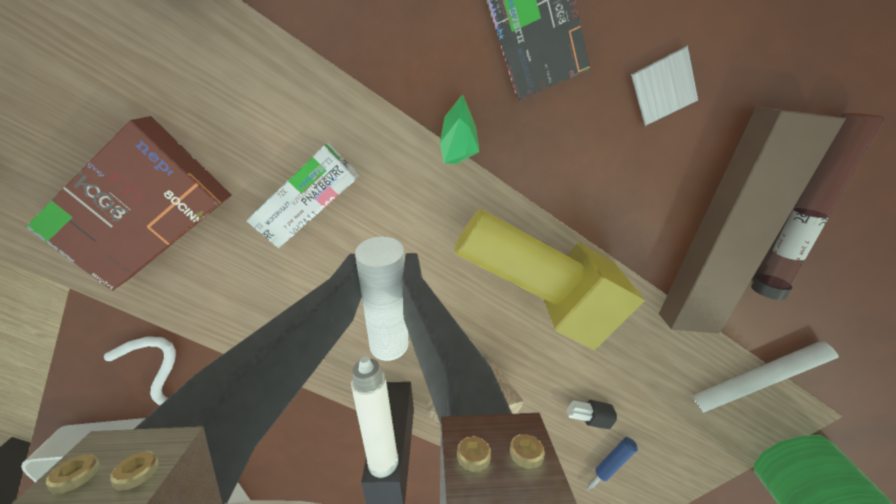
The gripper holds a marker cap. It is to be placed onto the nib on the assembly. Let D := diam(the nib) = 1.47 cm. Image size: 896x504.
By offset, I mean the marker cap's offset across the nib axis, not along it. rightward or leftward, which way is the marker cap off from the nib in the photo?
rightward
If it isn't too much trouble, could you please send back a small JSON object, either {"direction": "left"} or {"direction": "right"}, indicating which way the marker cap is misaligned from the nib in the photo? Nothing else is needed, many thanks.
{"direction": "right"}
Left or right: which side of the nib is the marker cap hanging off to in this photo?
right
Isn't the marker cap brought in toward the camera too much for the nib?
Yes
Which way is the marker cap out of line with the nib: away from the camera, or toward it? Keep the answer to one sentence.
It is out of line toward the camera.
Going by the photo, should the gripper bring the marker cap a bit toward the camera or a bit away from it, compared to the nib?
A bit away from the camera, 6.0 mm.
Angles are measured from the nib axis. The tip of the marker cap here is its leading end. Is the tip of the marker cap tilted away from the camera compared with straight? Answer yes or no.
yes
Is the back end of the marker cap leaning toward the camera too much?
Yes
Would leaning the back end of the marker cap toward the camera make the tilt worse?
Yes
